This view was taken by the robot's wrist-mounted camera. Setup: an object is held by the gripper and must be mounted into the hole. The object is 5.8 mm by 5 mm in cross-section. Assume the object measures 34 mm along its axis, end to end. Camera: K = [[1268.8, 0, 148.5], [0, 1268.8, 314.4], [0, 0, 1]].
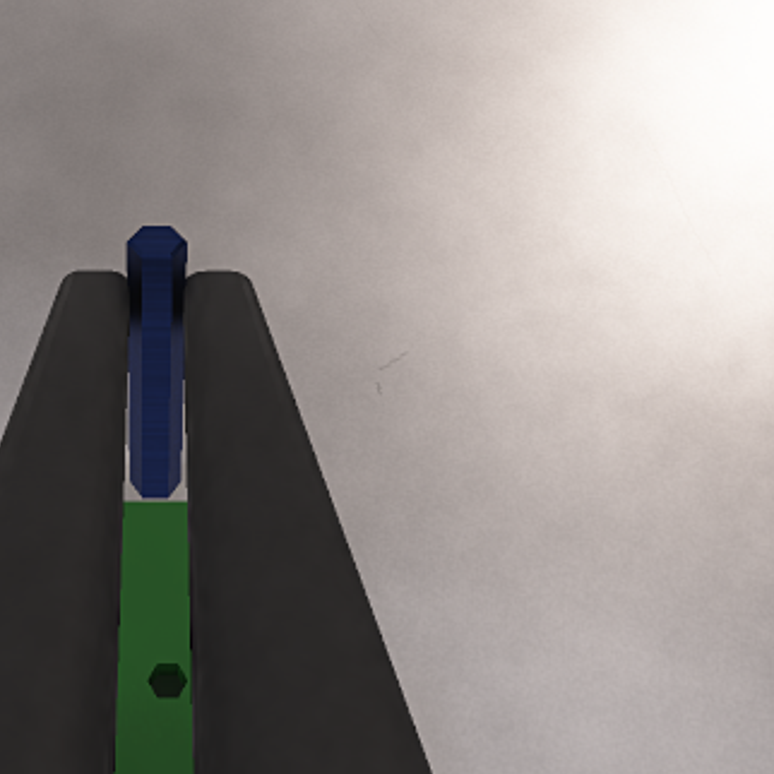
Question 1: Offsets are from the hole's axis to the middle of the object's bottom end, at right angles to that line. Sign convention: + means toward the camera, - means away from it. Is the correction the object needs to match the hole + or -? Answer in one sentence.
The correction is +.
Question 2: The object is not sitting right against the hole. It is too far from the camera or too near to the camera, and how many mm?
Too far from the camera, by 2 mm.
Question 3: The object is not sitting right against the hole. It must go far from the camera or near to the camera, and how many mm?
Near to the camera, by 2 mm.
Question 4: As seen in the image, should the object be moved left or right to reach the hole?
Right
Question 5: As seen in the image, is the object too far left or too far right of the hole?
Too far left
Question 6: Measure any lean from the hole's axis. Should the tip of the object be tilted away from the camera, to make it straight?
Yes
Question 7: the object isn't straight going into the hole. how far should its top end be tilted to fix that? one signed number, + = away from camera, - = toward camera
-18.0°
